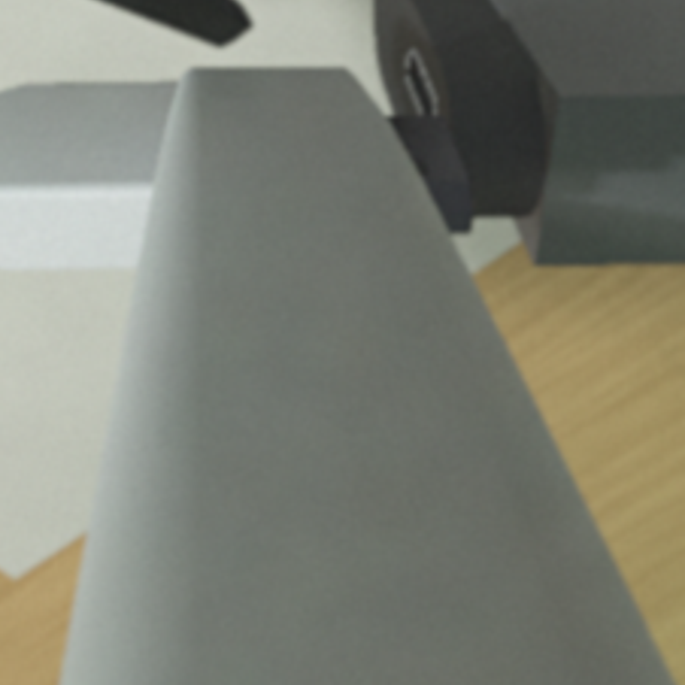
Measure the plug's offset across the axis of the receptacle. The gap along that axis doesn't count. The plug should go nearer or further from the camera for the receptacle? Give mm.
Further, 22.9 mm.
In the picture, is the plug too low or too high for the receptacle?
It's too low in the picture.
